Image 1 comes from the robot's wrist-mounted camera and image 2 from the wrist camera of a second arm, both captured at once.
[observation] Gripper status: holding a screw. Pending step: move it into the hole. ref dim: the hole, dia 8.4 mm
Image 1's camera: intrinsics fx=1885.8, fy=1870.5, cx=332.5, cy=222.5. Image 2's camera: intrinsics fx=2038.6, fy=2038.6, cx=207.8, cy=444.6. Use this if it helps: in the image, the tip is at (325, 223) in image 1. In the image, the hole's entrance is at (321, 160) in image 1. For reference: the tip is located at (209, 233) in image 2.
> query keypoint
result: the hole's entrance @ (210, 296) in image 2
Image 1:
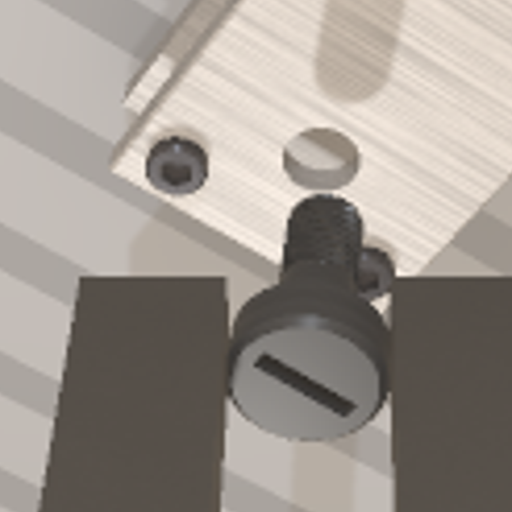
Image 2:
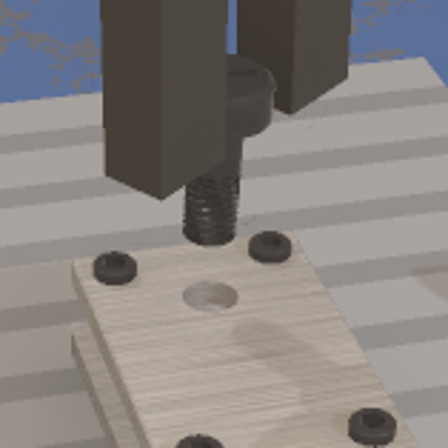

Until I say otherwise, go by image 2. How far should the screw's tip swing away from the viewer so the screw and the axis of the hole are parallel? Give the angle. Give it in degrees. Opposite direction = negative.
+1
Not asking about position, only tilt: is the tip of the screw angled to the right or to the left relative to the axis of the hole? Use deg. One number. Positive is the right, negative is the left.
-2
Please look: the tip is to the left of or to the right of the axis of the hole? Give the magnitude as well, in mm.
1 mm left
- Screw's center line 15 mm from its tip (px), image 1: (314, 313)
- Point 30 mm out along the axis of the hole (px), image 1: (310, 337)
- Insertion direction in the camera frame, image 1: [0.03, -0.59, 0.81]
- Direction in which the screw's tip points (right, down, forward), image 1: [0.07, -0.58, 0.81]
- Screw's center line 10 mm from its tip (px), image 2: (213, 173)
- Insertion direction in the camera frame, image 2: [-0.03, 0.78, 0.62]
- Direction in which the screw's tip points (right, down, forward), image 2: [-0.06, 0.80, 0.60]
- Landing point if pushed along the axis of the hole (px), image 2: (206, 298)
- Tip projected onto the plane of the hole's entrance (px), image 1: (329, 161)
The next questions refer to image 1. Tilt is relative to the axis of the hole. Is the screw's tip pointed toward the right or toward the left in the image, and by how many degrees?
Toward the right, 2°
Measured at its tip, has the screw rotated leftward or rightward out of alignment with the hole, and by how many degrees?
Rightward, 2°
